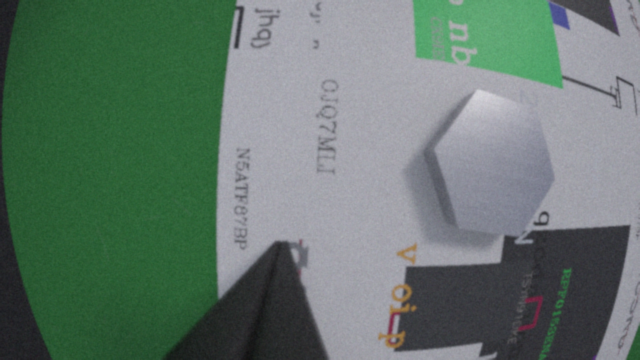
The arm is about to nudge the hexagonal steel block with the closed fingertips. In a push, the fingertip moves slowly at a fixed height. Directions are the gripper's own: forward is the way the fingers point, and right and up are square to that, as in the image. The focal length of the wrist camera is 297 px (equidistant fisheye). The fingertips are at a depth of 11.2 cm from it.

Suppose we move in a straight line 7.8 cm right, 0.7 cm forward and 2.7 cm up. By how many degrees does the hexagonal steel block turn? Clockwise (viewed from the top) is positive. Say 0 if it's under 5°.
0
